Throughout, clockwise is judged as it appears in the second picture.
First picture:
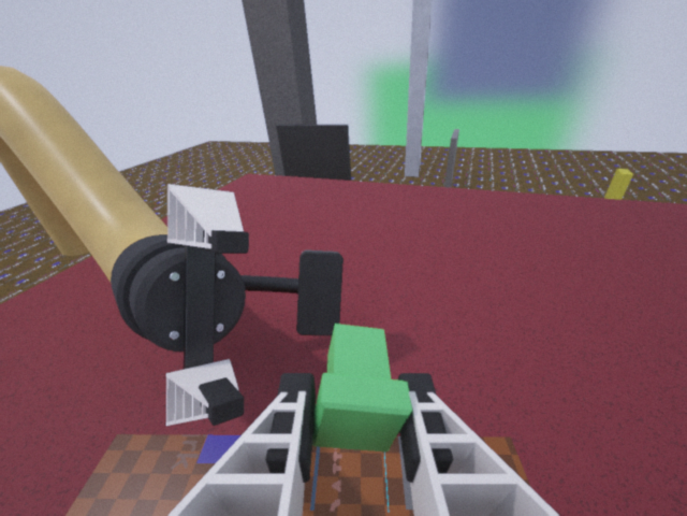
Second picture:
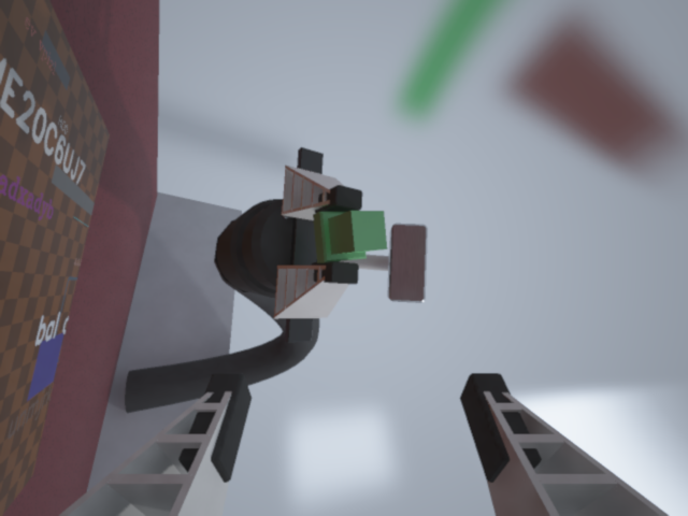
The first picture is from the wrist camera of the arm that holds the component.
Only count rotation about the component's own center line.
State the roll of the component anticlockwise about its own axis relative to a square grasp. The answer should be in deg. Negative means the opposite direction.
10
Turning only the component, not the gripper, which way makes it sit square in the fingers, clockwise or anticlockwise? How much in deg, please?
clockwise, 10°
